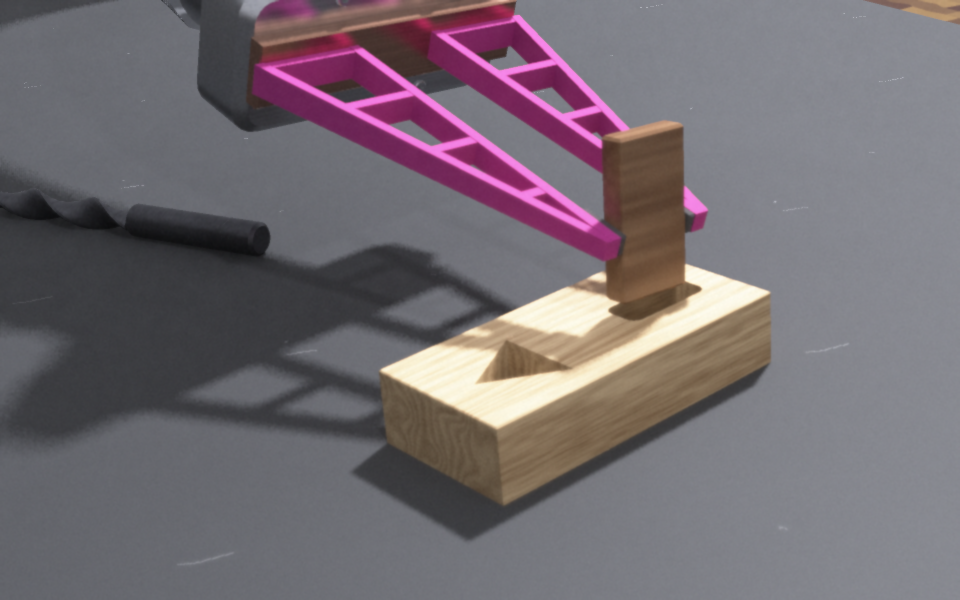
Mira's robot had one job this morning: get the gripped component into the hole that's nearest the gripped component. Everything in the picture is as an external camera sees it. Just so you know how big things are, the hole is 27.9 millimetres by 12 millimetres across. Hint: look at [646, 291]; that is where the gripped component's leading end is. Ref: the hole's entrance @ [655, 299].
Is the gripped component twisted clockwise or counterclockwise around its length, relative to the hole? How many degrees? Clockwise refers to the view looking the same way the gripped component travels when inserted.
clockwise, 1 degree
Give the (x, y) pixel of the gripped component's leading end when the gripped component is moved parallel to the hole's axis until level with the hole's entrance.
[647, 304]
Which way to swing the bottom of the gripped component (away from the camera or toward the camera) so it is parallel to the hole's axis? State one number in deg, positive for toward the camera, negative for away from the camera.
-5
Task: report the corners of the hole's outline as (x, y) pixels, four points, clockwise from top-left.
[602, 310], [674, 277], [707, 288], [635, 322]
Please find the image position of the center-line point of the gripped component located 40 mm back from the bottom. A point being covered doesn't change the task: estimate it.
[643, 144]
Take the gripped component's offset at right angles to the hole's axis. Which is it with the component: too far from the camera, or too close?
Too close to the camera, 2.8 mm.
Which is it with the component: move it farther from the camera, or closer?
Move it farther from the camera, 2.8 mm.
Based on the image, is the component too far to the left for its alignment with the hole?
Yes
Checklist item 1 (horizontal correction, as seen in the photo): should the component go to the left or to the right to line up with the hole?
Right
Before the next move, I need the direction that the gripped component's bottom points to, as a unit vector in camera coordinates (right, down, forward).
[0.06, 0.95, 0.32]
